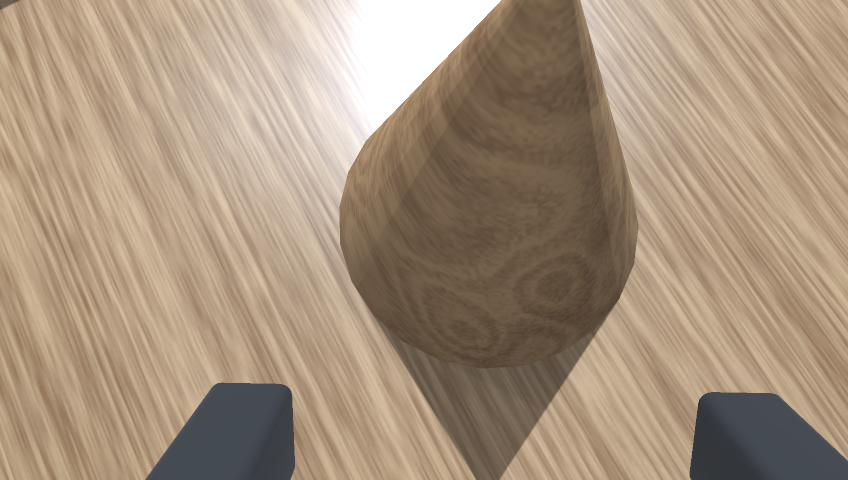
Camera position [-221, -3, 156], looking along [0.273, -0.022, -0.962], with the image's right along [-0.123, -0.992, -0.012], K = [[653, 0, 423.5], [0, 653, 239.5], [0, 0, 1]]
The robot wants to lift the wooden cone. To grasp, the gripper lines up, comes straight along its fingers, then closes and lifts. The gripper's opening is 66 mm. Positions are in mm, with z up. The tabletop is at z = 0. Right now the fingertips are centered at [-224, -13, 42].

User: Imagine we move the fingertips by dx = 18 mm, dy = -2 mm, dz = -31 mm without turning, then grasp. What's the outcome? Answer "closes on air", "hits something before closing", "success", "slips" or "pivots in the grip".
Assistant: slips

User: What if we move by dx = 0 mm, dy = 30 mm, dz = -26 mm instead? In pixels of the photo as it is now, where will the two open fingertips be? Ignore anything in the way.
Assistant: [174, 446] and [499, 453]

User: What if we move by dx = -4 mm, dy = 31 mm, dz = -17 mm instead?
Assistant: [151, 471] and [500, 479]
